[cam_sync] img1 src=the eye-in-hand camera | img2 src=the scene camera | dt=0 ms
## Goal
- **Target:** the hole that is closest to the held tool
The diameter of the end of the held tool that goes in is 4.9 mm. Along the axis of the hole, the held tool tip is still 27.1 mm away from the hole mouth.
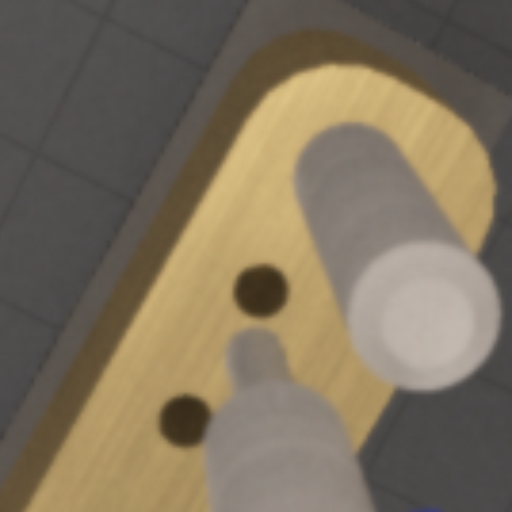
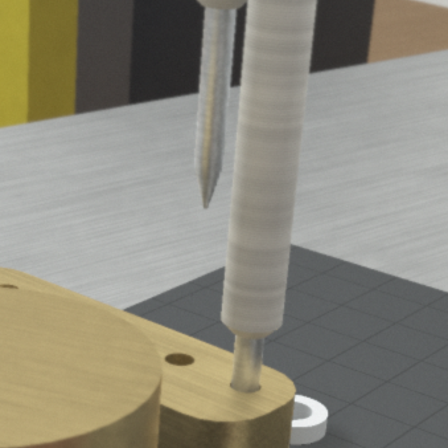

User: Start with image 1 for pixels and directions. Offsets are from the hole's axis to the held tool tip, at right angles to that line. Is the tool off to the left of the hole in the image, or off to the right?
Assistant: It's off to the left.
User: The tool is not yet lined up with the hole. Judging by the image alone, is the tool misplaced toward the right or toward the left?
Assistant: Toward the left
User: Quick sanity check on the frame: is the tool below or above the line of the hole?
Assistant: Above
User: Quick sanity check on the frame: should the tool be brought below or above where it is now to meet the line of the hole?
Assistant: Below
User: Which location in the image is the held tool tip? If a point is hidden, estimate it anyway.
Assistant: (250, 335)
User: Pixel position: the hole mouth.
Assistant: (261, 291)
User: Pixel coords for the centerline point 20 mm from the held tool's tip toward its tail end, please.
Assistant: (263, 396)
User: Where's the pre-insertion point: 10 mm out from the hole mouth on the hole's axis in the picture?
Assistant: (267, 314)
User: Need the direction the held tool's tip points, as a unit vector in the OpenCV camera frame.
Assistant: [0.00, -0.25, 0.97]
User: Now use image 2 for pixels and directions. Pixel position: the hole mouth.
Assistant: (179, 359)
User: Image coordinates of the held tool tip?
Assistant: (205, 208)
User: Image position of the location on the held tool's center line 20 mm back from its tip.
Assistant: (214, 89)
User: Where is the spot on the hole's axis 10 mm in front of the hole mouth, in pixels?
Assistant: (183, 306)
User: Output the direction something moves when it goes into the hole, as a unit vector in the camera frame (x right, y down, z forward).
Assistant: [-0.05, 0.89, 0.46]
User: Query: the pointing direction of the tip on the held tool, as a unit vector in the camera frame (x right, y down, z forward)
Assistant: [-0.05, 0.89, 0.46]
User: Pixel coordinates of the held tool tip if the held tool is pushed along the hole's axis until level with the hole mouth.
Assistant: (194, 355)
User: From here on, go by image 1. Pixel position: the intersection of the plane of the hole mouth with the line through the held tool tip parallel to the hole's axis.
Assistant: (235, 268)
